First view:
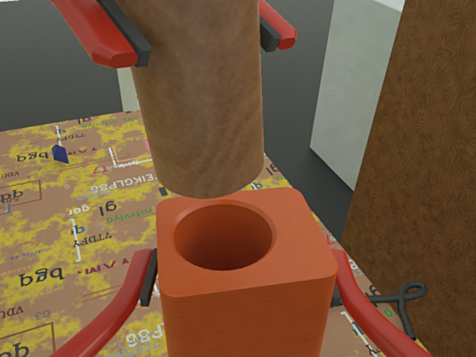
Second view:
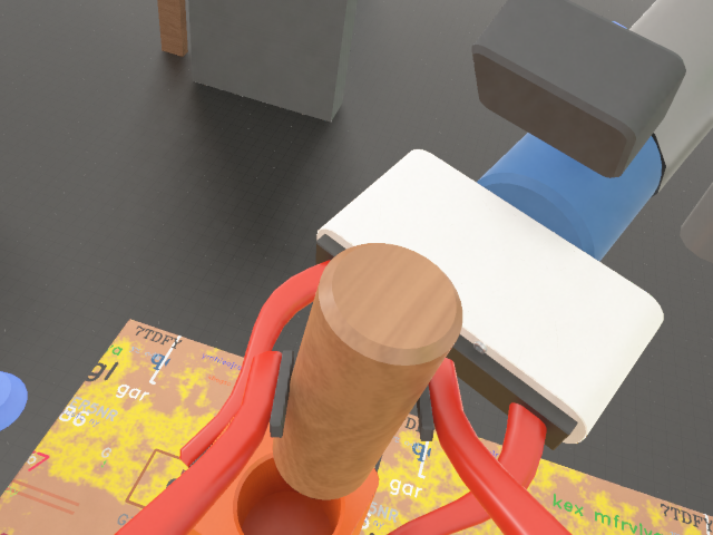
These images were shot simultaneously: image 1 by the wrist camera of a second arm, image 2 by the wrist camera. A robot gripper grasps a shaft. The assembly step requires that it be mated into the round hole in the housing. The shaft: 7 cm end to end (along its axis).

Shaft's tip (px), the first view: (210, 168)
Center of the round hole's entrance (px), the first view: (223, 231)
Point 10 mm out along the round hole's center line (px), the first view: (222, 205)
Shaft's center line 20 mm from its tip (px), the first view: (200, 95)
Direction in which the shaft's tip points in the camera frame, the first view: [0.07, 0.79, 0.62]
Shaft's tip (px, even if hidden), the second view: (322, 450)
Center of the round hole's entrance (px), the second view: (289, 502)
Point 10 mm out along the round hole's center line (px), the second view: (290, 490)
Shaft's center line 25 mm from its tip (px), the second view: (342, 407)
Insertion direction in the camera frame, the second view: [-0.11, 0.63, 0.77]
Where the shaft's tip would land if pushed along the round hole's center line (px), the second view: (316, 488)
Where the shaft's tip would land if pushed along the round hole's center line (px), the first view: (212, 250)
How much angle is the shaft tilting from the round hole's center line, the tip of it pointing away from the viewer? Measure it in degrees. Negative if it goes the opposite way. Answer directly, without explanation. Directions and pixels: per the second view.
-1
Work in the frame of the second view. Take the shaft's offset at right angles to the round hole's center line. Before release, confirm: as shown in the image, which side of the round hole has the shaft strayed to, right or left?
Right
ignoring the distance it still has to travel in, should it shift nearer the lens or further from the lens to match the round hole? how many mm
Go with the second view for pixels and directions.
nearer the lens, 5 mm
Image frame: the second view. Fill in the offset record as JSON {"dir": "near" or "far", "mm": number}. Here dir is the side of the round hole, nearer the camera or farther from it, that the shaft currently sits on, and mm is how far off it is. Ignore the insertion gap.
{"dir": "far", "mm": 5}
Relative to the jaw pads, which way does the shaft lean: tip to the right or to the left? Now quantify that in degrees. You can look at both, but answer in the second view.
Left, 12 degrees
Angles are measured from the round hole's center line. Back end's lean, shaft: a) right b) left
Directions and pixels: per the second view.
a
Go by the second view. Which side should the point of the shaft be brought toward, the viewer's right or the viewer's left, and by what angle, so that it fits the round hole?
The viewer's right, 6°
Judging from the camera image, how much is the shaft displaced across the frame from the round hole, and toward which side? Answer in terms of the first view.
3 mm toward the left
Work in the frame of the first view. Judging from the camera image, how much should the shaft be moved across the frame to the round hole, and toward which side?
3 mm toward the right
